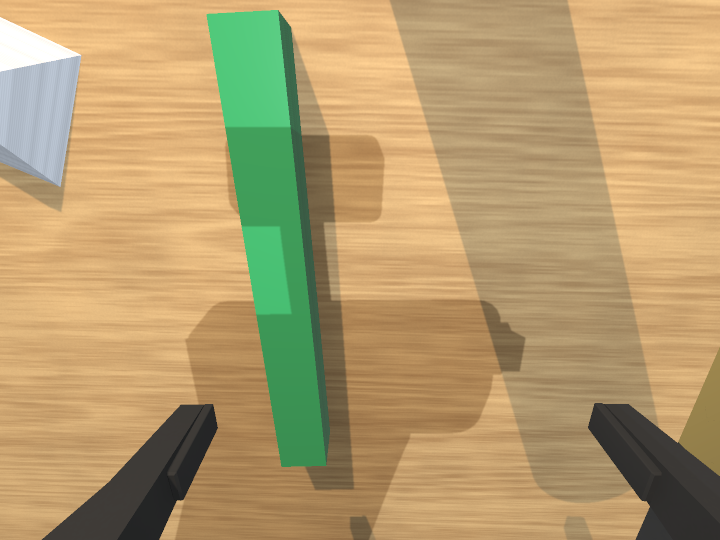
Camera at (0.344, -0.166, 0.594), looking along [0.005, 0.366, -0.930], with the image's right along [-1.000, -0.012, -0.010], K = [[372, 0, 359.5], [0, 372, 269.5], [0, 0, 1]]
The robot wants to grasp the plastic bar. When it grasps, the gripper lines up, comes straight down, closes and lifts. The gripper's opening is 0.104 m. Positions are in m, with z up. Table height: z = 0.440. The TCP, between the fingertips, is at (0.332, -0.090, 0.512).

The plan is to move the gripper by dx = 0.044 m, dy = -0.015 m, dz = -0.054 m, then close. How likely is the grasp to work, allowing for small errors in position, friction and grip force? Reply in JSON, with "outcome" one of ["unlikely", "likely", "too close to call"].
{"outcome": "too close to call"}
